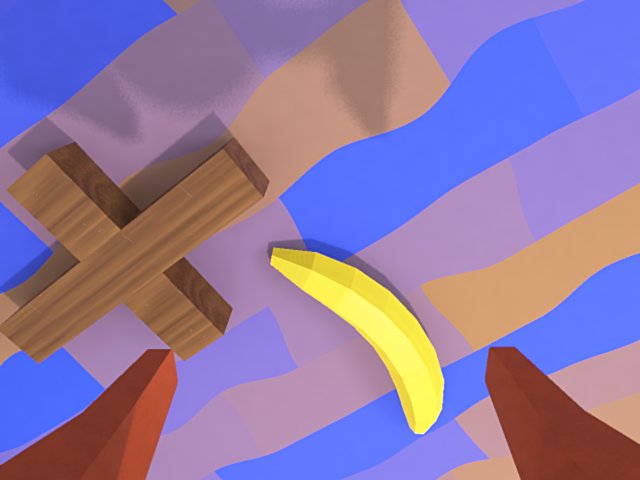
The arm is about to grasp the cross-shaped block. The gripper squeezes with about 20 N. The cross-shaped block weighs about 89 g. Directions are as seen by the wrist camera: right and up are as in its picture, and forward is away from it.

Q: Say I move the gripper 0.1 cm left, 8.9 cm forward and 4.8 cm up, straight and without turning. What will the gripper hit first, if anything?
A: The cross-shaped block
